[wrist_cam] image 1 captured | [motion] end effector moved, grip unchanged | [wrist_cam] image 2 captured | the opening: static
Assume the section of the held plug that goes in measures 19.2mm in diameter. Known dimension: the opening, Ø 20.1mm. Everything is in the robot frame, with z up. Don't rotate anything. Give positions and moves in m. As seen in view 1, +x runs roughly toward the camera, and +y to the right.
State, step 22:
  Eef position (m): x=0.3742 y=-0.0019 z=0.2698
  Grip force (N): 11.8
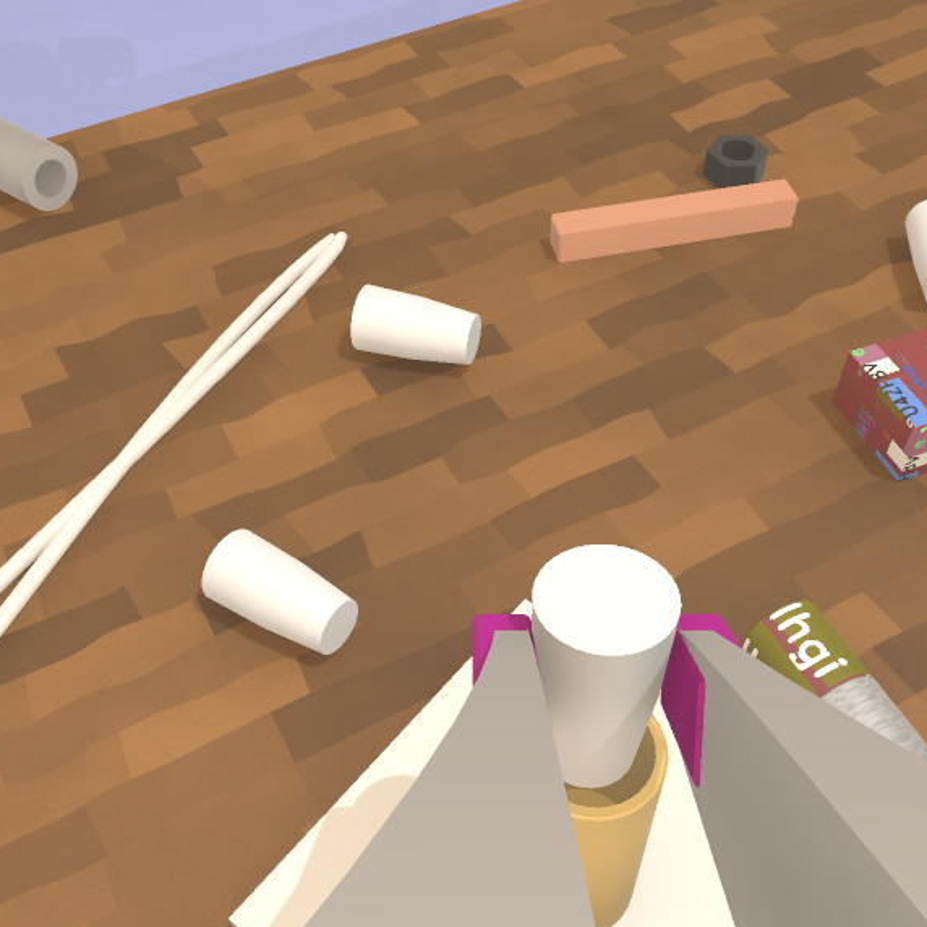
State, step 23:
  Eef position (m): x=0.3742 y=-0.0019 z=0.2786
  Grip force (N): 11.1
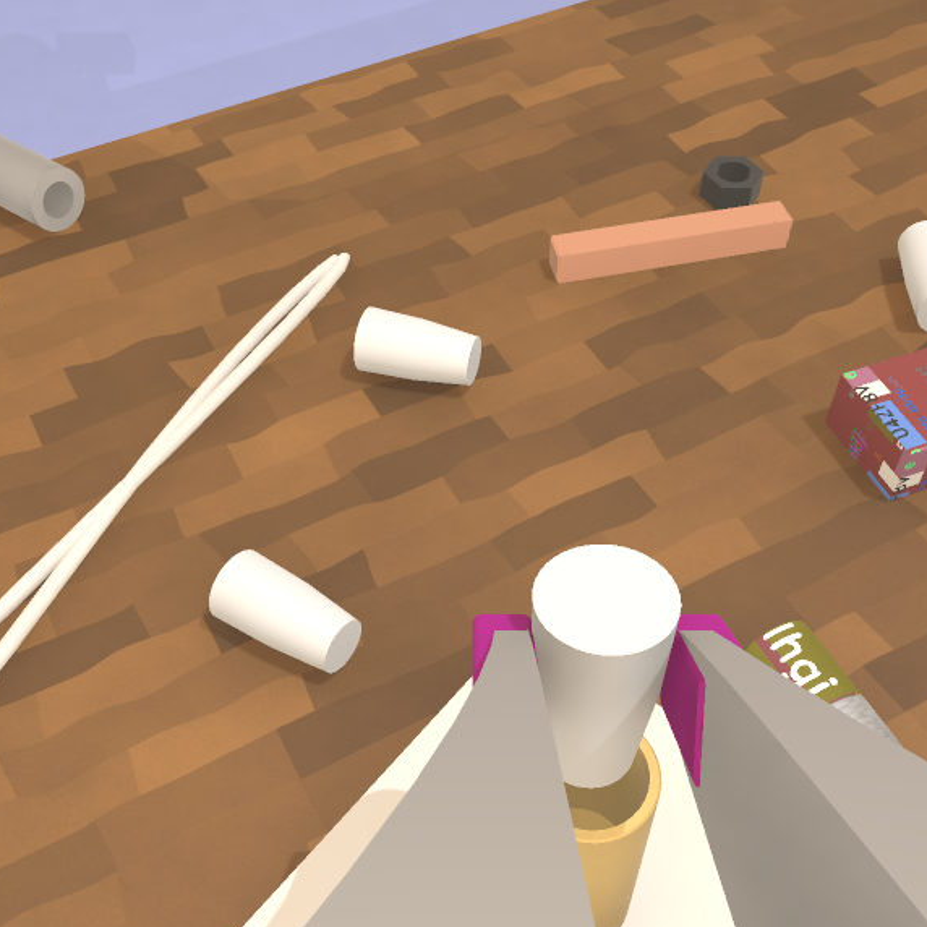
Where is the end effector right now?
x=0.3742 y=-0.0019 z=0.2786
